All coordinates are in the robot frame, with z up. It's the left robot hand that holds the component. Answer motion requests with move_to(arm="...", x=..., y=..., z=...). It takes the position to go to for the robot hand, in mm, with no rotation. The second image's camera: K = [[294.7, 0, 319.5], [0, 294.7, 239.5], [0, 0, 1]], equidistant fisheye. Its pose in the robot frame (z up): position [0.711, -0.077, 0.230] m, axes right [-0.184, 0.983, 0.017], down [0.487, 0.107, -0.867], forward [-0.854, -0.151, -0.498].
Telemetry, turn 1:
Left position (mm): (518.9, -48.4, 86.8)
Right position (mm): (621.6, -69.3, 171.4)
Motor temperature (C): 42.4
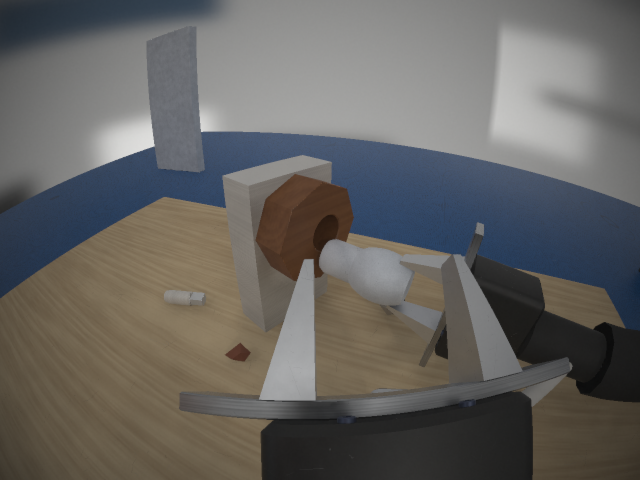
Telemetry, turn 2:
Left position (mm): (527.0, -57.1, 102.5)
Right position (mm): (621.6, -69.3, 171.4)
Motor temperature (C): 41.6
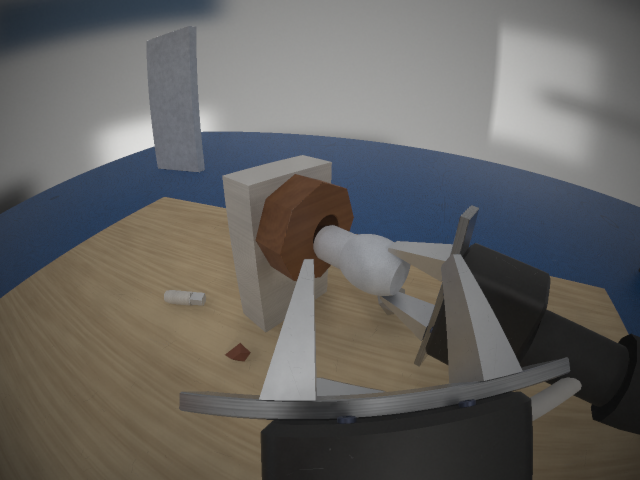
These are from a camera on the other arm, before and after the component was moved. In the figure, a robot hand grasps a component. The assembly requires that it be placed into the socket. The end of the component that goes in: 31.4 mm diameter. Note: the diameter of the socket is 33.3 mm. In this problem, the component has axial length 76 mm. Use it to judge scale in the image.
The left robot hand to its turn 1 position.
move_to(arm="left", x=518.9, y=-48.4, z=86.8)
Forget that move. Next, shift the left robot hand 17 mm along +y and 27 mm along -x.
move_to(arm="left", x=500.0, y=-40.1, z=102.5)
